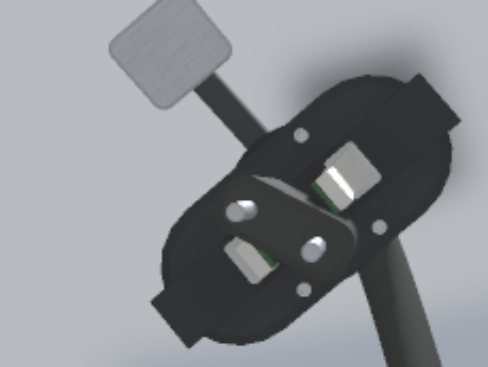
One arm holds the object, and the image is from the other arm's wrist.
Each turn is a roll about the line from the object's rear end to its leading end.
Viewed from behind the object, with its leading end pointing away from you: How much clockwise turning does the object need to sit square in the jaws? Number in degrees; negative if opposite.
-23
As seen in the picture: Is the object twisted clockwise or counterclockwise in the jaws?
counterclockwise
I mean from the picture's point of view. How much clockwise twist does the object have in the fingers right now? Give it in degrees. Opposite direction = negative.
-23
